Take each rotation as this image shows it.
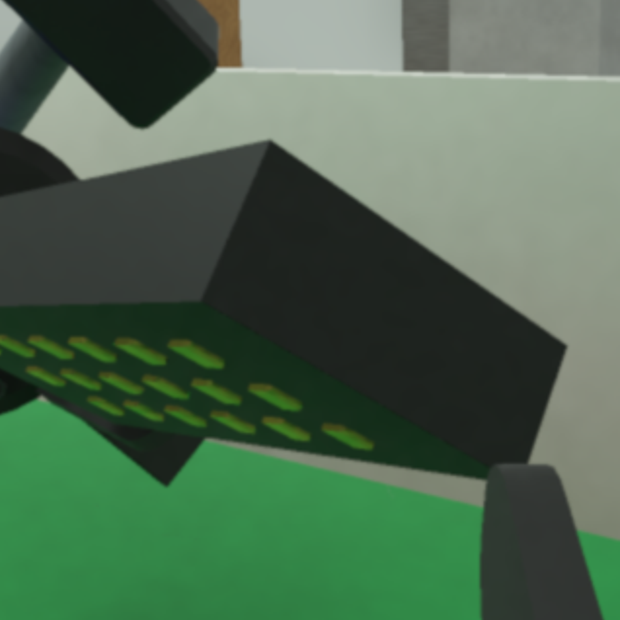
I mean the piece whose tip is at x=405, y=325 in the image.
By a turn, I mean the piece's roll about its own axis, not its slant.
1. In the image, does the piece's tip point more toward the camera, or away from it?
Toward
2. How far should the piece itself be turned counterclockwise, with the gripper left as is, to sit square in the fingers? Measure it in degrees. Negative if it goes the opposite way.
-12.2
